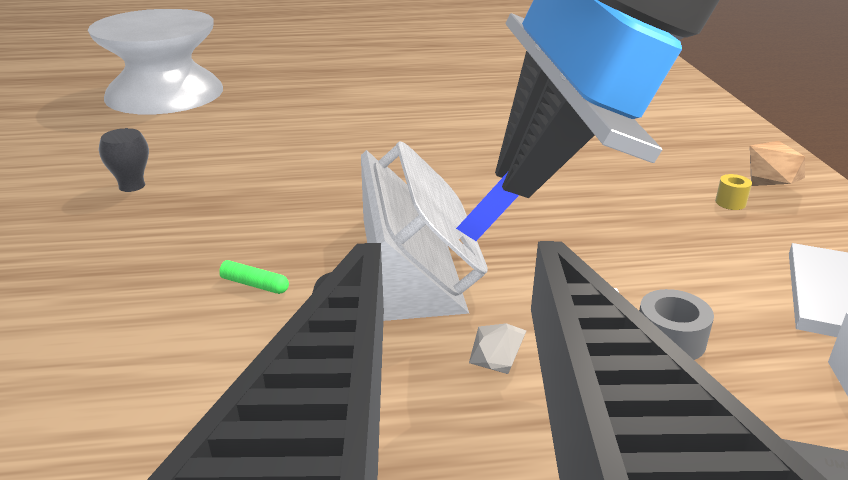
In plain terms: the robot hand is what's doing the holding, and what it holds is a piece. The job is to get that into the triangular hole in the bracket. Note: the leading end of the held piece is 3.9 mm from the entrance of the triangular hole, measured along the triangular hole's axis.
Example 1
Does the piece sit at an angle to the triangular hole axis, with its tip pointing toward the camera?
No

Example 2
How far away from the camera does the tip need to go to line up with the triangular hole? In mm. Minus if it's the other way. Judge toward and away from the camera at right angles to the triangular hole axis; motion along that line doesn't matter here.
3

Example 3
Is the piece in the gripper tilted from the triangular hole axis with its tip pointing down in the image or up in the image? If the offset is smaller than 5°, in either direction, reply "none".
Down

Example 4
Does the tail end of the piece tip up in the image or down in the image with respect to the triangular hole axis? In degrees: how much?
Up, 7°

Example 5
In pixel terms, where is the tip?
(464, 230)

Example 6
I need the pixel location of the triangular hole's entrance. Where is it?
(465, 243)

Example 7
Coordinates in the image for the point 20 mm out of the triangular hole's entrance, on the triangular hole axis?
(499, 215)

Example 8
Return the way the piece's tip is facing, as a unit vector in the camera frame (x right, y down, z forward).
[-0.63, 0.70, 0.34]

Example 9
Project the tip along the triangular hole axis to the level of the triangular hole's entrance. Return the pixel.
(457, 236)

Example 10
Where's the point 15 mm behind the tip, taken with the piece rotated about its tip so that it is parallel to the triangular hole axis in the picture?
(490, 209)
